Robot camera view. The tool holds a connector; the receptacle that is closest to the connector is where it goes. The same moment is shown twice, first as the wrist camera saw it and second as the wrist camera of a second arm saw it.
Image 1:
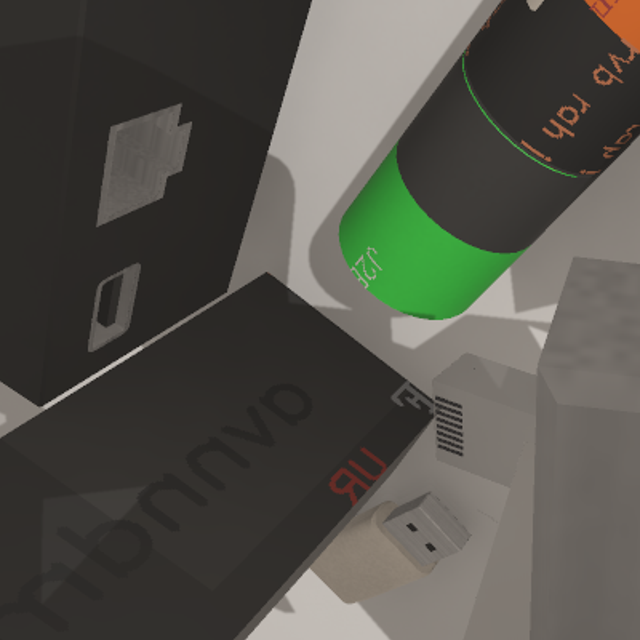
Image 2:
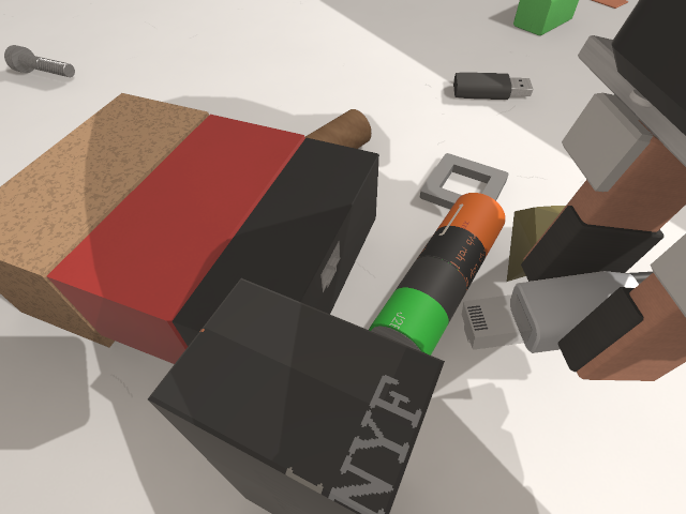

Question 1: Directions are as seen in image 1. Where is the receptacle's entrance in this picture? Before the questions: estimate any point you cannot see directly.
(138, 165)
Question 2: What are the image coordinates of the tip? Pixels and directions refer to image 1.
(449, 405)
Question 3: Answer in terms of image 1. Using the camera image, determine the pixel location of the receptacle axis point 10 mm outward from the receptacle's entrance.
(215, 218)
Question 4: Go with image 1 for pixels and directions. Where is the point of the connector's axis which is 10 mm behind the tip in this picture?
(523, 431)
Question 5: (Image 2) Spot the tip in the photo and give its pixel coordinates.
(467, 325)
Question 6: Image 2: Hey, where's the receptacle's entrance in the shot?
(331, 266)
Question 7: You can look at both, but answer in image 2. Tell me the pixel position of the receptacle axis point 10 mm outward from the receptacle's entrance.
(362, 275)
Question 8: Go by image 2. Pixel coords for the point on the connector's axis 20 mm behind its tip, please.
(540, 315)
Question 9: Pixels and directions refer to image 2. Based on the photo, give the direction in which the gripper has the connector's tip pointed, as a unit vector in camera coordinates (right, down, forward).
[-0.99, 0.14, 0.03]
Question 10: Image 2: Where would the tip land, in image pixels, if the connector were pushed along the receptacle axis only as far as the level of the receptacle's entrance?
(325, 281)
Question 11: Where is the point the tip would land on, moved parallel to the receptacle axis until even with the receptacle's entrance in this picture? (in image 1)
(144, 192)
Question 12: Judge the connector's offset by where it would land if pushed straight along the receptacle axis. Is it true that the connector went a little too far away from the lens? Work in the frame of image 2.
No
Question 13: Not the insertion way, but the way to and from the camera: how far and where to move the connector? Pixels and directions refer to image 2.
1.4 mm farther from the camera
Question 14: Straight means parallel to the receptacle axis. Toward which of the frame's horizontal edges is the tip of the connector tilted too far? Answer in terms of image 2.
Toward the bottom edge
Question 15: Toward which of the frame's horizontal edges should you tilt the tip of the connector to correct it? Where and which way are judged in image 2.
Toward the top edge
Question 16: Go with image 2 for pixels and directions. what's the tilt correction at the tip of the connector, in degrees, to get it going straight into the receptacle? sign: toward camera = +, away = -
-11°
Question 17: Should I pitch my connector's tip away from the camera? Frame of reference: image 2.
Yes.
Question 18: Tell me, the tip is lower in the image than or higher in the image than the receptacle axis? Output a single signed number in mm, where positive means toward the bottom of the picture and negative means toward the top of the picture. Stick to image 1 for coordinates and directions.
2.1
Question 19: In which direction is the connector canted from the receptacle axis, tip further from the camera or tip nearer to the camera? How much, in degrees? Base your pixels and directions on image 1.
24 degrees further
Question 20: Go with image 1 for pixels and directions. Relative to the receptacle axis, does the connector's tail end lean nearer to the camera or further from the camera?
Nearer
